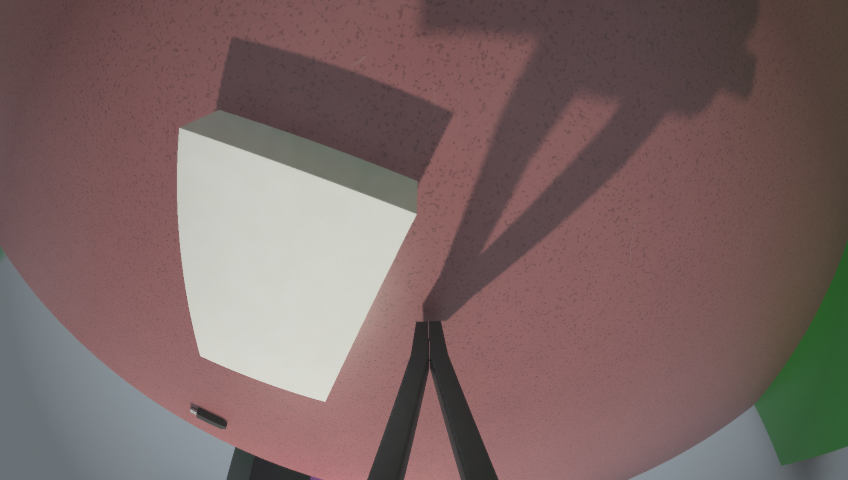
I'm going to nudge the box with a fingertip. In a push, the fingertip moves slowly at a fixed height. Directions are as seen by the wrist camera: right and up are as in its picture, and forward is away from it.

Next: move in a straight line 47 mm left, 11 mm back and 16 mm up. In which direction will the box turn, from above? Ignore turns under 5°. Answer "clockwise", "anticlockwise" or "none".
none
